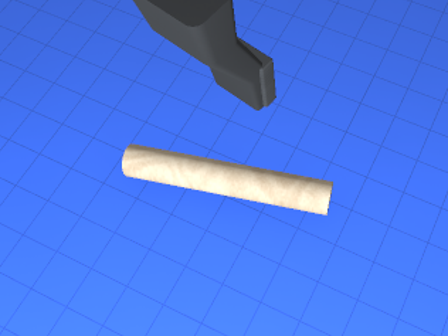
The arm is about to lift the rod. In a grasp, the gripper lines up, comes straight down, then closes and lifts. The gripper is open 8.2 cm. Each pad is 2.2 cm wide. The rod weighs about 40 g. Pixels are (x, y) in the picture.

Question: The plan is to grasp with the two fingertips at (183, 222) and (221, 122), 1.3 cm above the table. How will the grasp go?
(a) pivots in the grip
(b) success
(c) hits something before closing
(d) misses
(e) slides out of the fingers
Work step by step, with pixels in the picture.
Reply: Way in: clear.
The fingers overlap it by 1.1 cm from their tips.
Width at the pads: 2.3 cm
Once gripped, the pads press on it about 5° from head-on.
Weight: about 40 g
Center of mass: (228, 178), 1.9 cm horizontally from the middle of where it's gripped
The pads can hold that.
Answer: b
